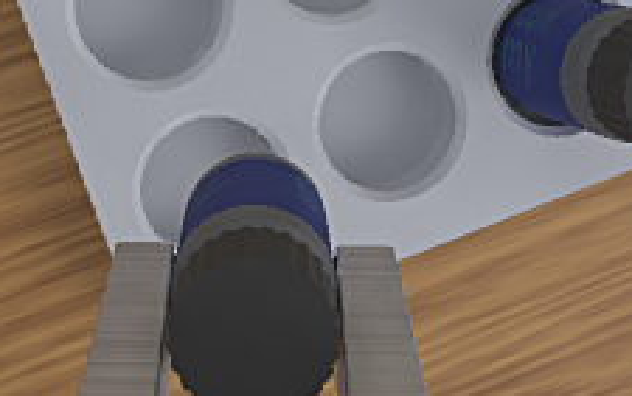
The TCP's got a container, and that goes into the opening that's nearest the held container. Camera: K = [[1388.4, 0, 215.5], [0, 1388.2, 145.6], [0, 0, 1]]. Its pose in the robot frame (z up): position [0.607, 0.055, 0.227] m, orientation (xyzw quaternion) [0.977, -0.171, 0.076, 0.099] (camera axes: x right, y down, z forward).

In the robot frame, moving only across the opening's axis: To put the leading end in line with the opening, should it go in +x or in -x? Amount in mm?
-x, 1 mm

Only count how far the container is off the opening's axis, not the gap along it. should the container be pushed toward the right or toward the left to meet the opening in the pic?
toward the left

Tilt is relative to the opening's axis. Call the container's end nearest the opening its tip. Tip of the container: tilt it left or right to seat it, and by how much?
Left by 12°

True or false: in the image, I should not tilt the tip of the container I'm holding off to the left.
False

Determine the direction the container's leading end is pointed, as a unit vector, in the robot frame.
[0.22, -0.02, -0.98]

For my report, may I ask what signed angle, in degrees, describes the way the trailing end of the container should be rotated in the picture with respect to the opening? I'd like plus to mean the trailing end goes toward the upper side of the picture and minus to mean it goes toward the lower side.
+3°

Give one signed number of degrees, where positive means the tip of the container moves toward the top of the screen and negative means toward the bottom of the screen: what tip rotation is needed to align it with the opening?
-3

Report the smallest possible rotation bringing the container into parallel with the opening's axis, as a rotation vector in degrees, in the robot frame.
[1, 13, 0]

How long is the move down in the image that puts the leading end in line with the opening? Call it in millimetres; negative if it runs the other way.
1

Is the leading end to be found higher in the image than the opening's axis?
Yes

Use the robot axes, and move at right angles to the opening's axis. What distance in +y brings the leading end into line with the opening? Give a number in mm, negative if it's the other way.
-1
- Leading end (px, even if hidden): [255, 217]
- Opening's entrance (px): [214, 189]
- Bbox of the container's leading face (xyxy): [199, 163, 310, 270]
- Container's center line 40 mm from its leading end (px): [253, 310]
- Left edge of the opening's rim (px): [141, 192]
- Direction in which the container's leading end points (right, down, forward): [0.03, -0.22, 0.98]
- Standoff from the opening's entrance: 27 mm
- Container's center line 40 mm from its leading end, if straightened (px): [327, 292]
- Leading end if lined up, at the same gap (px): [248, 226]
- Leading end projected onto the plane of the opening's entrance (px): [220, 181]
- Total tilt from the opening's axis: 13°
